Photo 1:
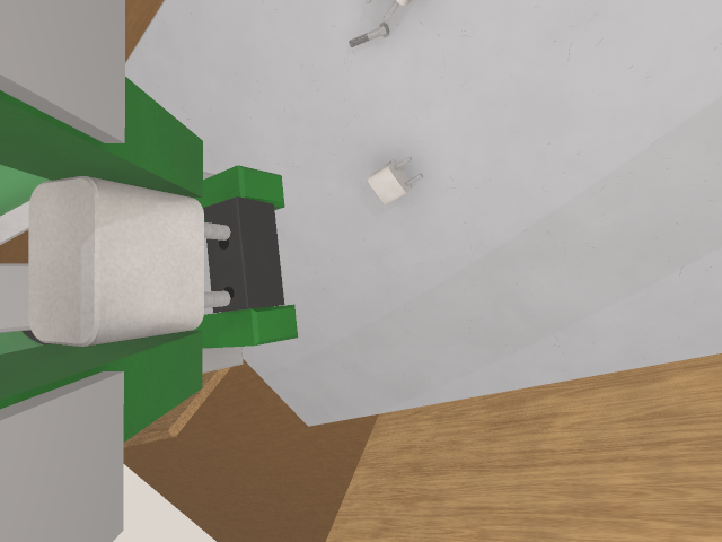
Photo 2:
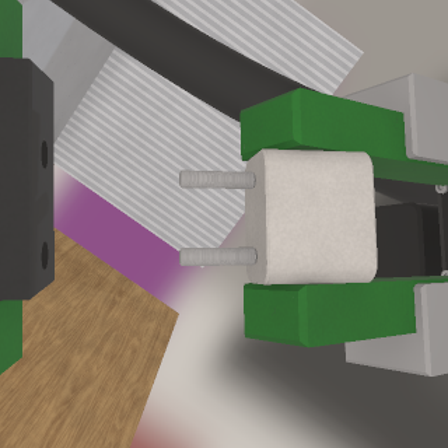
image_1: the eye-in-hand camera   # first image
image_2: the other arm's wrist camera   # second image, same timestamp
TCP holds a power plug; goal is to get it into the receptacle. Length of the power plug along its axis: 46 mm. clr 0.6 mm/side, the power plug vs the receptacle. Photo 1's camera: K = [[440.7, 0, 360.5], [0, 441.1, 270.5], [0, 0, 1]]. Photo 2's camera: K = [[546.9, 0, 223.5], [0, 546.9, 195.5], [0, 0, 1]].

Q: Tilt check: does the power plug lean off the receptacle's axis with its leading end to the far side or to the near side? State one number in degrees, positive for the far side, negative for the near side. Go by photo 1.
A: +6

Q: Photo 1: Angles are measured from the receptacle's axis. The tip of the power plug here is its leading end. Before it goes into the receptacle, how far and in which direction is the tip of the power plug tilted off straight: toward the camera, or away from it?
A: 6° away from the camera
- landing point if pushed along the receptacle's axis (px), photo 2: [71, 218]
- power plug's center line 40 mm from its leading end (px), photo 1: [90, 262]
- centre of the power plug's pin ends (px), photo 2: [179, 217]
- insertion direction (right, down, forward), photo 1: [0.51, 0.01, 0.86]
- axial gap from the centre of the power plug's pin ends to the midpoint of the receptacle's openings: 26 mm
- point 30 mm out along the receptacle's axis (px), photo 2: [204, 204]

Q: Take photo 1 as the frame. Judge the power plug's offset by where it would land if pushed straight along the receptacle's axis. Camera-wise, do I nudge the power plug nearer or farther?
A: farther

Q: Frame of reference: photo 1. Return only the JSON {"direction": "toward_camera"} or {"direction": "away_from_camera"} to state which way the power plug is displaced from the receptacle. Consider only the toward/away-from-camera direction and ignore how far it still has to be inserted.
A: {"direction": "toward_camera"}

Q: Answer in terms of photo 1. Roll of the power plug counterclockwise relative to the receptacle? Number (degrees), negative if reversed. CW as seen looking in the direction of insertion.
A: -8
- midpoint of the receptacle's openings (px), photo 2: [44, 205]
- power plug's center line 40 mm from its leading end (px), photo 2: [334, 218]
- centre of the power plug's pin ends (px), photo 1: [225, 265]
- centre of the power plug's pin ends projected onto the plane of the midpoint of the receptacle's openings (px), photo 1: [284, 267]
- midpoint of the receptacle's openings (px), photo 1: [226, 267]

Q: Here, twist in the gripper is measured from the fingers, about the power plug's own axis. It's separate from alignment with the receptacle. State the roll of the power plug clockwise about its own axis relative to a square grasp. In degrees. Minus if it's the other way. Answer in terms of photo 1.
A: 0
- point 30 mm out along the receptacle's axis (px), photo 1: [152, 266]
